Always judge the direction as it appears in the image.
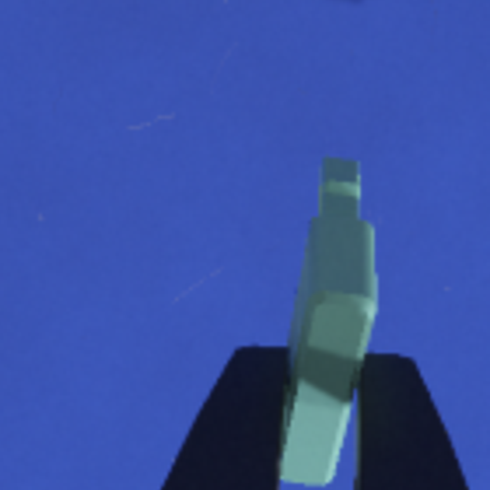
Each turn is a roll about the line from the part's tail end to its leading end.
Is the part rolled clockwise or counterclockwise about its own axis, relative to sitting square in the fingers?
clockwise

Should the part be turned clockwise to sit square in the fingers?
no
